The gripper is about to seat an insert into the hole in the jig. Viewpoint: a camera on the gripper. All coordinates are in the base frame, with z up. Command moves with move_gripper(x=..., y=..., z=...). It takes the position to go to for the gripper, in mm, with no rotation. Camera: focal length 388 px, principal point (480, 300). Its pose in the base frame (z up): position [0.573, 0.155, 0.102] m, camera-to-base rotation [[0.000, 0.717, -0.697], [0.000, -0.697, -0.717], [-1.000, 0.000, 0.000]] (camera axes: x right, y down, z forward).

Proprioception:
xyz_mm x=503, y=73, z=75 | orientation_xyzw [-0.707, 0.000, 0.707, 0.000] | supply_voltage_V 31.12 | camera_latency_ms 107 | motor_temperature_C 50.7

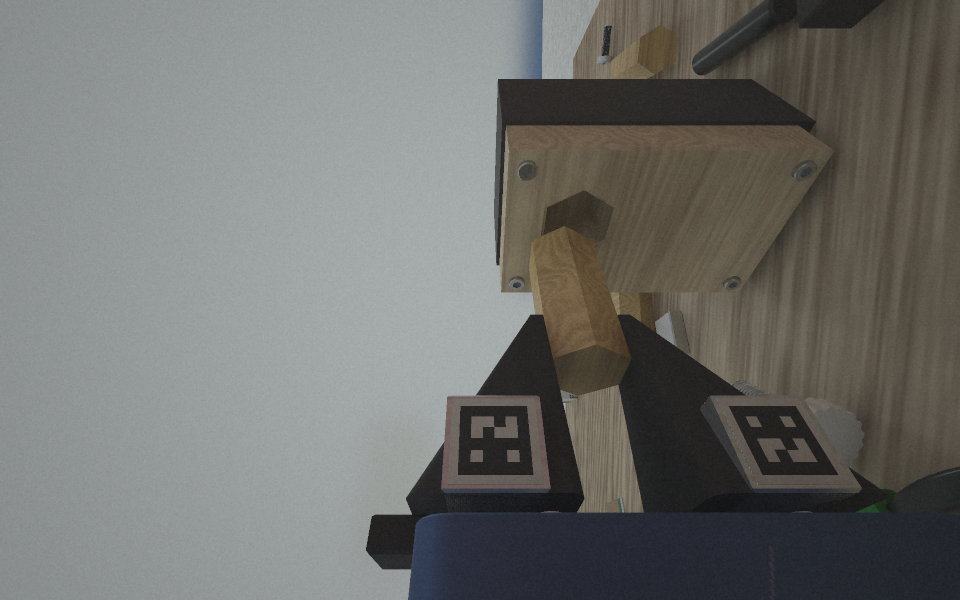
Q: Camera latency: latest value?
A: 107 ms

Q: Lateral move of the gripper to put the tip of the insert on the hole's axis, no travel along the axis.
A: move_gripper(x=503, y=83, z=70)
